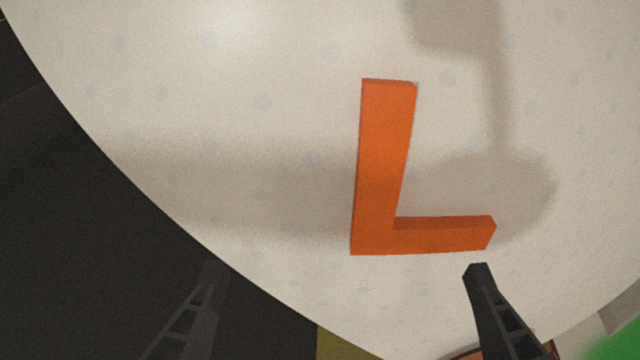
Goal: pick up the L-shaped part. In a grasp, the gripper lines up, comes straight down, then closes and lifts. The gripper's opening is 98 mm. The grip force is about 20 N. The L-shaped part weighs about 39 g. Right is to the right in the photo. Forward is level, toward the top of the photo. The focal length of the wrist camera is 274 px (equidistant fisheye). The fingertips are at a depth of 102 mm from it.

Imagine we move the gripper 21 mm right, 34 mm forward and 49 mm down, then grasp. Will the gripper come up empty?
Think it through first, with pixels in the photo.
Open fingertips: (290, 138) and (486, 146)
Their height above the table: 7 mm
Way in: clear.
The fingers overlap it by 4 mm from their tips.
Width at the pads: 22 mm
Once gripped, the pads press on it head-on.
Weight: about 39 g
Center of mass: (408, 206), 45 mm horizontally from the middle of where it's gripped
The pads can hold that.
Answer: No

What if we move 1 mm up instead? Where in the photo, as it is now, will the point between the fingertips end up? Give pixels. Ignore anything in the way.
(351, 276)

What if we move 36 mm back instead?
(344, 316)

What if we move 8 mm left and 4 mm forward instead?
(331, 268)
